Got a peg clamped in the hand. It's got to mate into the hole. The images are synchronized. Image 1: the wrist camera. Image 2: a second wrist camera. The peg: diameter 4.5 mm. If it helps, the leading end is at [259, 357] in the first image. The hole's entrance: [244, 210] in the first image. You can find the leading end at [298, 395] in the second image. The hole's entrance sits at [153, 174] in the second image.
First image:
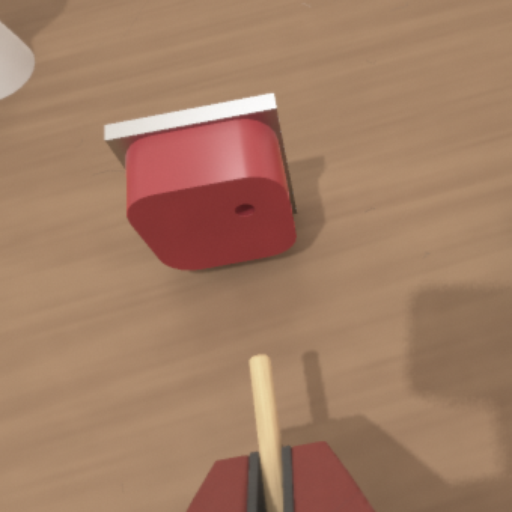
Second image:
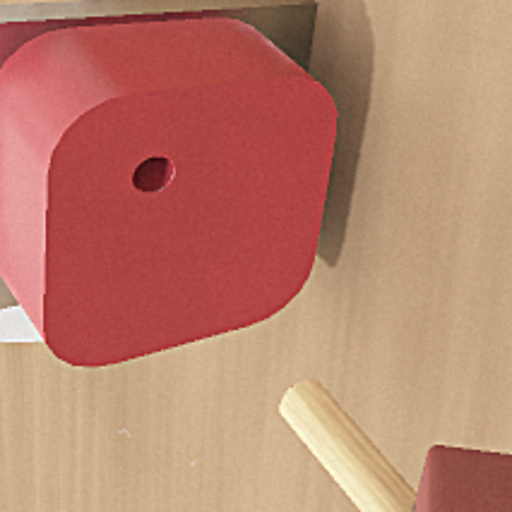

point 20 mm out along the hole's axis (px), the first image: [254, 281]
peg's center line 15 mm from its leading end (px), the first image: [268, 428]
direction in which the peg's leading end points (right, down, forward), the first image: [-0.16, -0.91, 0.37]
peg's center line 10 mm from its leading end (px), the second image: [356, 463]
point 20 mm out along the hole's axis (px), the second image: [236, 267]
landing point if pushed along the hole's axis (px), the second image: [119, 184]
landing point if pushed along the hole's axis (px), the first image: [239, 201]
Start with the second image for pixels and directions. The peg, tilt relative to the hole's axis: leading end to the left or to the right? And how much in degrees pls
0.1 degrees left
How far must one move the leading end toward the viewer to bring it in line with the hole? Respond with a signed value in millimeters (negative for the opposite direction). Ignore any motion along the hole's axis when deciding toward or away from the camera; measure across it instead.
-2
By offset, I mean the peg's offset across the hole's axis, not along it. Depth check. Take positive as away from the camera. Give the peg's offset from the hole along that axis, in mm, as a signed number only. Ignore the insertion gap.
-2
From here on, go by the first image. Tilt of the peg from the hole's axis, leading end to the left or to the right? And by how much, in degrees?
0.2 degrees right
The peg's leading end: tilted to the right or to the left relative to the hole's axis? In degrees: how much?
0.2 degrees right
